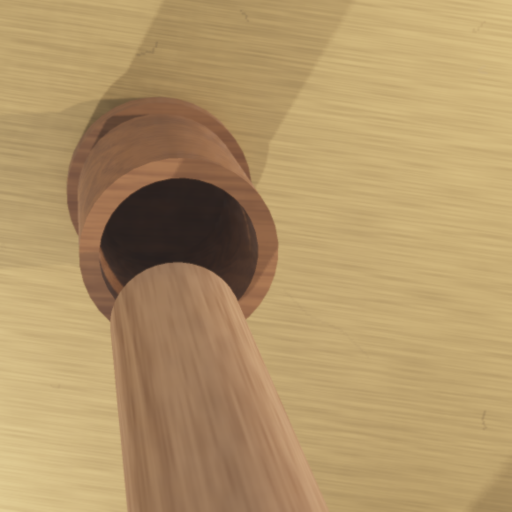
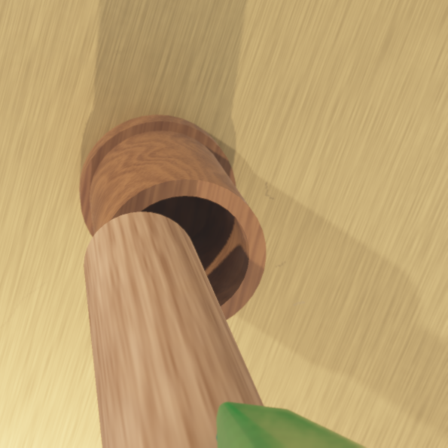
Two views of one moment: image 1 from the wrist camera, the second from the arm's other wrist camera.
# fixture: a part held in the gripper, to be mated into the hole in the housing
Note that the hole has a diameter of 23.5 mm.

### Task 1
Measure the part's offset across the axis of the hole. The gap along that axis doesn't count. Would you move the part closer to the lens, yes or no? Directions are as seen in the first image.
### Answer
Yes
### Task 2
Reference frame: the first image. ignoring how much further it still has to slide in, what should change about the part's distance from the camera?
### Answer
make it closer
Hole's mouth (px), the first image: (178, 254)
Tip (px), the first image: (175, 324)
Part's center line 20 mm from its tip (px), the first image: (193, 391)
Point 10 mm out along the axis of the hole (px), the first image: (186, 279)
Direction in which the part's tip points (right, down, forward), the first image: [0.02, -0.25, 0.97]
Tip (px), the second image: (139, 264)
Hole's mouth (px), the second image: (182, 258)
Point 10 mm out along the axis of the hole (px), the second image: (192, 284)
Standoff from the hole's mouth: 6.2 mm
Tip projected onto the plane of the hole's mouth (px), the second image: (136, 249)
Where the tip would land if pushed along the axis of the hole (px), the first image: (171, 307)
